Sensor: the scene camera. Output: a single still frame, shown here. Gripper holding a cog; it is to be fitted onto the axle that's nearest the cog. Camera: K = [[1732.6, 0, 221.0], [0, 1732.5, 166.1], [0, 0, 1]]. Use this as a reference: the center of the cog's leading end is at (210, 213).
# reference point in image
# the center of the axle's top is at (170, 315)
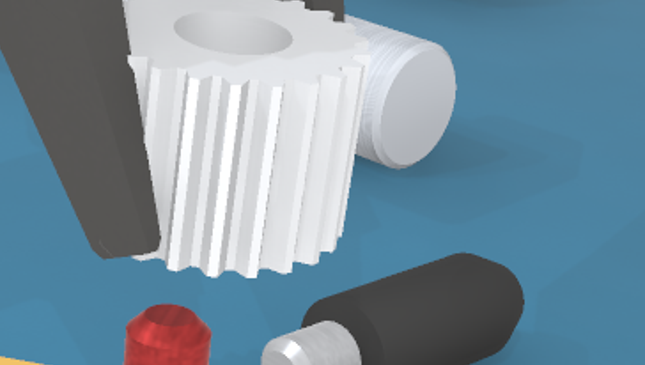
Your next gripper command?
Tilt the cog's back end 5° away from the viewer, pivoting on its leading end. Shift the cog 3.8 mm to the left and 1.2 mm away from the viewer. Then slide it straight on.

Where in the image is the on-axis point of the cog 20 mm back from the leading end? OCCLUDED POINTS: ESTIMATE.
(230, 52)

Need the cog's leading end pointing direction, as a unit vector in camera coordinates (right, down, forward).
[-0.11, 0.90, 0.42]

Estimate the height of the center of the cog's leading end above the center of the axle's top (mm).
13.9 mm

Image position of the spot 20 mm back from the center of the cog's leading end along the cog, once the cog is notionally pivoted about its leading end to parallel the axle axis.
(225, 47)

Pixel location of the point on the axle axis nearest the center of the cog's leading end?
(179, 206)

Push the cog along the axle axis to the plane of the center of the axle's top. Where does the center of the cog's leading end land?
(201, 322)
